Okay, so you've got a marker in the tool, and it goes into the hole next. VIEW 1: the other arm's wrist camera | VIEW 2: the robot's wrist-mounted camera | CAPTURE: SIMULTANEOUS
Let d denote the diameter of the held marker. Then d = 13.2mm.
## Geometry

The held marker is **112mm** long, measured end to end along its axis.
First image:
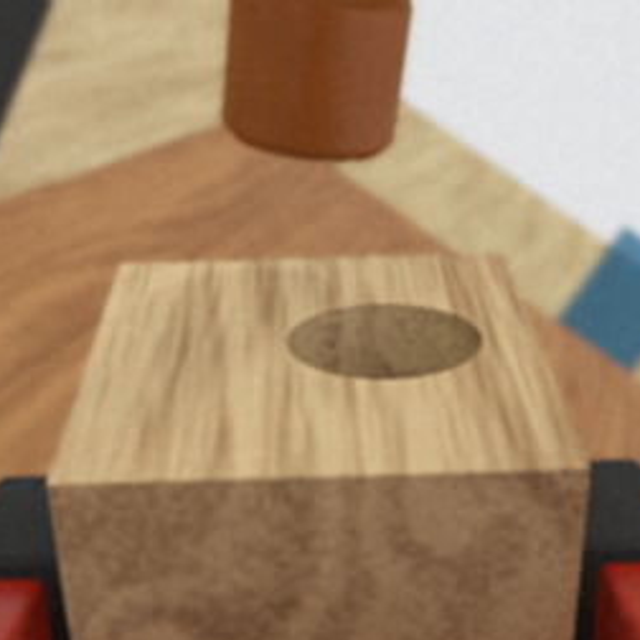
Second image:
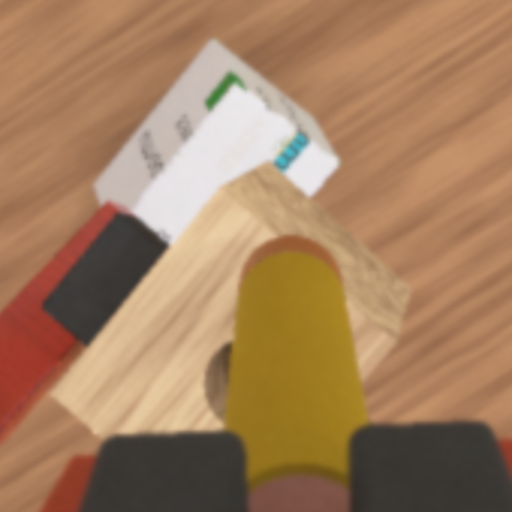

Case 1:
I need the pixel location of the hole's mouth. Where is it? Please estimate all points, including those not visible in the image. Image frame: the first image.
(384, 339)
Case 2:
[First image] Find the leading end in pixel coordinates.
(306, 142)
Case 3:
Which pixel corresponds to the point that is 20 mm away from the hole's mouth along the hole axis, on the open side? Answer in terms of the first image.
(385, 27)
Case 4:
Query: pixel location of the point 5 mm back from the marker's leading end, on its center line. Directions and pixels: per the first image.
(314, 71)
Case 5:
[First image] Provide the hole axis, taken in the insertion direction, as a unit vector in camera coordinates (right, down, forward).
[0.03, 0.83, 0.56]
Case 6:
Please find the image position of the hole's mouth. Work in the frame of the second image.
(253, 385)
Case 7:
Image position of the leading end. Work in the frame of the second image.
(290, 286)
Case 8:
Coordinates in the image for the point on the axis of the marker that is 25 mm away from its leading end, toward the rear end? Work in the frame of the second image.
(292, 335)
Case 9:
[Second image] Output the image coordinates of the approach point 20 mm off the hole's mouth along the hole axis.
(231, 419)
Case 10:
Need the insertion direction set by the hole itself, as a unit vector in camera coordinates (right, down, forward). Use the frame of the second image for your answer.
[0.11, -0.32, 0.94]
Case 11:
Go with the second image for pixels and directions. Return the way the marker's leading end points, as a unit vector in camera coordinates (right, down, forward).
[-0.01, -0.39, 0.92]
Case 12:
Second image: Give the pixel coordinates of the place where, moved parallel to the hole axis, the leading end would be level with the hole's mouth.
(299, 275)
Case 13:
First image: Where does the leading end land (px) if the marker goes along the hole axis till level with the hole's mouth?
(310, 266)
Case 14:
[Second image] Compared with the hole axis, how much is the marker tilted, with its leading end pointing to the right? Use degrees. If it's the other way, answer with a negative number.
-7
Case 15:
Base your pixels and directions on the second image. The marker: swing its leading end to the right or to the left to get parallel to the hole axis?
right
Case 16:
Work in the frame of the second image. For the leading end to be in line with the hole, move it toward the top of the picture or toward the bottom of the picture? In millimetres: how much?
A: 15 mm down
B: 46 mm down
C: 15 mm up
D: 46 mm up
A
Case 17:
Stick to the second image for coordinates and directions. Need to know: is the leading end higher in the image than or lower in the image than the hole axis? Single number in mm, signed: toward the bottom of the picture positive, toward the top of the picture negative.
-15
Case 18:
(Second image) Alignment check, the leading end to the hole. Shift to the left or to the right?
left
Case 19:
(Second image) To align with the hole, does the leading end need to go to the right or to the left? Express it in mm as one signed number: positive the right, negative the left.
-6
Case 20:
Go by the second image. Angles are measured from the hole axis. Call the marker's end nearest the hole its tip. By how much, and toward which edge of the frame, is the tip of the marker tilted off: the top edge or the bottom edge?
4° toward the top edge
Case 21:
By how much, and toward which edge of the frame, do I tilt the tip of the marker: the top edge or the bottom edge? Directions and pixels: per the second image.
4° toward the bottom edge
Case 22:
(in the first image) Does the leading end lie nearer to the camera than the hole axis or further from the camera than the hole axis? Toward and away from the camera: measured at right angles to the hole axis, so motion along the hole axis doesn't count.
further
